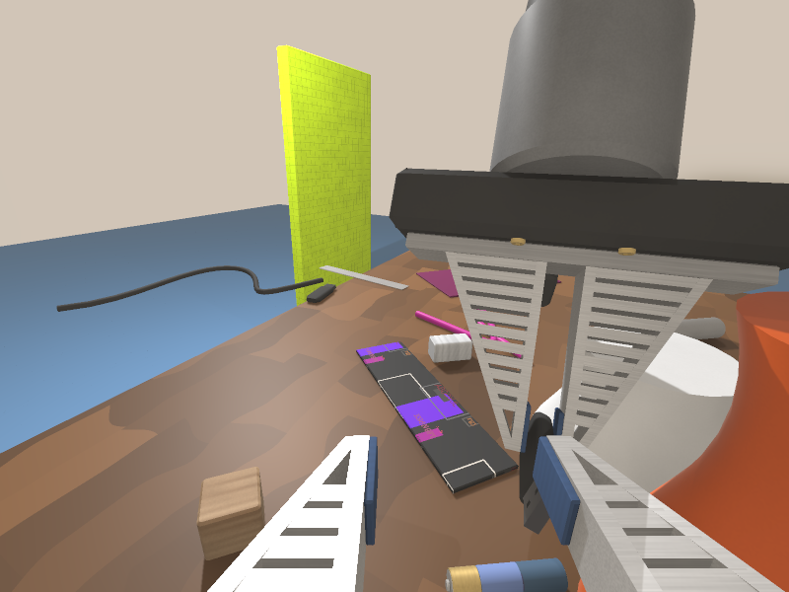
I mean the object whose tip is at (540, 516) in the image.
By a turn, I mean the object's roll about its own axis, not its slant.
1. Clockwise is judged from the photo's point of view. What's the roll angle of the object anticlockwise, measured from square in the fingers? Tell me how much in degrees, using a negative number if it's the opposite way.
-17.7

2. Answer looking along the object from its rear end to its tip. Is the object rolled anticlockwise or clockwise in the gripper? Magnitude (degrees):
anticlockwise, 17.7°
